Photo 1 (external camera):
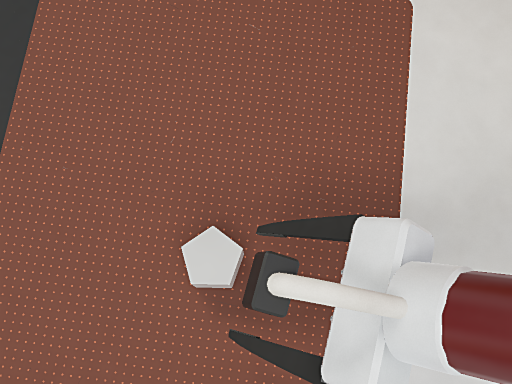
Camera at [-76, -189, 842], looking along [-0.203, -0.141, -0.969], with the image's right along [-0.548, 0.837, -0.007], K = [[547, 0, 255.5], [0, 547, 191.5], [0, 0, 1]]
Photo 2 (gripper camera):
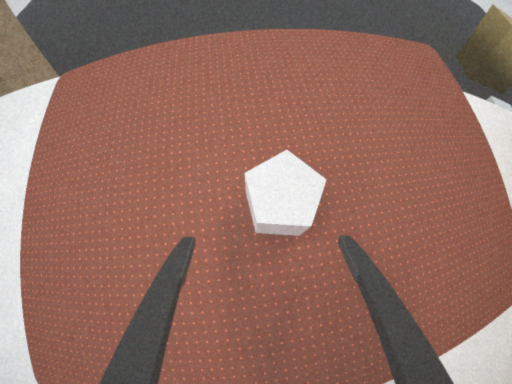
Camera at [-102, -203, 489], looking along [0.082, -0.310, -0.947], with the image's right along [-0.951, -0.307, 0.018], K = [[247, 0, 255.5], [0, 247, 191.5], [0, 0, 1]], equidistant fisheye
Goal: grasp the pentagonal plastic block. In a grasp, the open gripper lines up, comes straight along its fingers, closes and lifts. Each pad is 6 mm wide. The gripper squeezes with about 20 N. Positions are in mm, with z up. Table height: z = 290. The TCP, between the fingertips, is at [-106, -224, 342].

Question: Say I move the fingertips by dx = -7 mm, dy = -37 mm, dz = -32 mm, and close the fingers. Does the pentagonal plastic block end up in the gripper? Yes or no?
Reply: Yes

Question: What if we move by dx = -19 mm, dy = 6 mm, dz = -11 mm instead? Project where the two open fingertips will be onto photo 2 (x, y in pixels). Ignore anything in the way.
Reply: [223, 260] and [356, 256]

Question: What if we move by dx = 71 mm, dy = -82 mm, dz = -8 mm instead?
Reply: [157, 114] and [266, 111]
